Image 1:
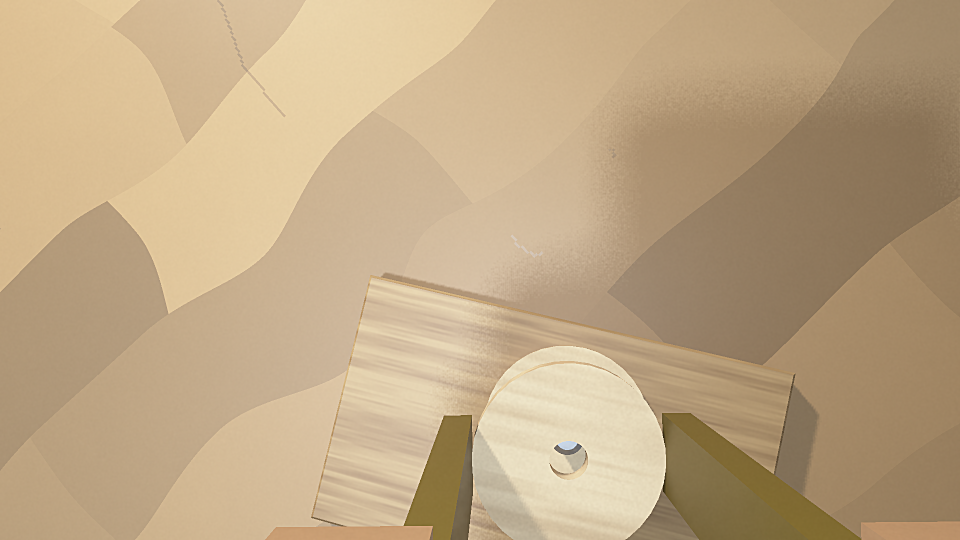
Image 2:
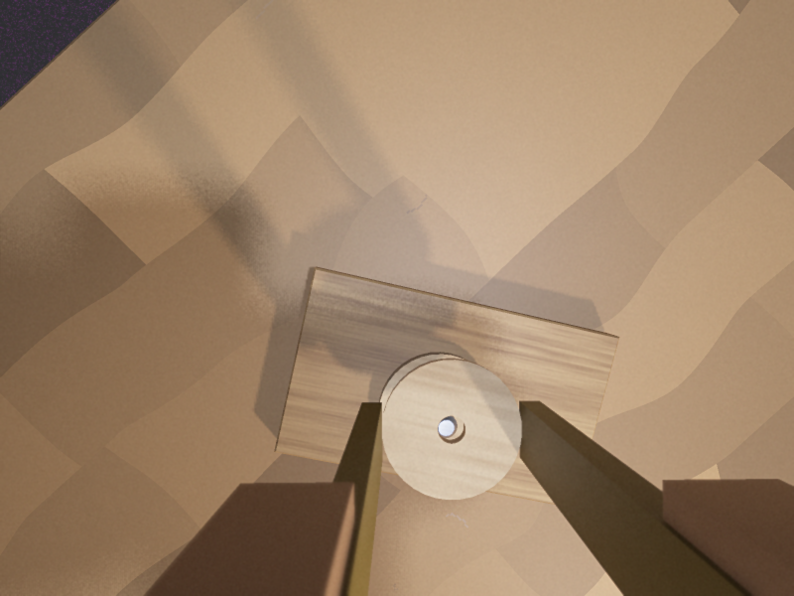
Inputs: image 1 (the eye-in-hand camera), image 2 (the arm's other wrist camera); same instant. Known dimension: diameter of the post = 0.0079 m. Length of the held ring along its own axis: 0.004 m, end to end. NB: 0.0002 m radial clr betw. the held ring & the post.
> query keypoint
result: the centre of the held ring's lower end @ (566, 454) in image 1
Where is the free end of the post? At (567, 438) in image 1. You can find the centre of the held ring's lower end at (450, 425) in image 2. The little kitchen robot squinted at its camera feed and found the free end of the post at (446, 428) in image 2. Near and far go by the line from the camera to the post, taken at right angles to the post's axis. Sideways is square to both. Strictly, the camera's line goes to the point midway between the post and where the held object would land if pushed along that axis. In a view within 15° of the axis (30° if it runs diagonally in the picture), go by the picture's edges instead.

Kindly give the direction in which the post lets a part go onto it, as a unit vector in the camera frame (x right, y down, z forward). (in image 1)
[0.10, 0.09, 0.99]
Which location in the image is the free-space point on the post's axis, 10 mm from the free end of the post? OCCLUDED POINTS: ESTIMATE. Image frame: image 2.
(452, 440)
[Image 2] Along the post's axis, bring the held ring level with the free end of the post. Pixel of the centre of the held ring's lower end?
(446, 420)
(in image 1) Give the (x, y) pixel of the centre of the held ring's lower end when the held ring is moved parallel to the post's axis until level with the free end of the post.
(566, 450)
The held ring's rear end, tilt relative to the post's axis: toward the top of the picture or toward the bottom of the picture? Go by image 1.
Down
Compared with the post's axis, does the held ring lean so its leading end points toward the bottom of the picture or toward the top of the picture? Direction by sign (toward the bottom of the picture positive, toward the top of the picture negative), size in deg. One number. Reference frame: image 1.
-5
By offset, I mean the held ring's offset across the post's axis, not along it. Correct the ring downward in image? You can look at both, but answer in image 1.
No
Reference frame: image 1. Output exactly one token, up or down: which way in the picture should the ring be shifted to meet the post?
up
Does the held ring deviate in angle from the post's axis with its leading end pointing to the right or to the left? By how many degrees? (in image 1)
Left, 5°
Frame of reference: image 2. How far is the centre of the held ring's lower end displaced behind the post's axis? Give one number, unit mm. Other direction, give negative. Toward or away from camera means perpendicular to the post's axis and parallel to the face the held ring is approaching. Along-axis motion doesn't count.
-2
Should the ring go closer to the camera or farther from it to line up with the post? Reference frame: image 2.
Farther
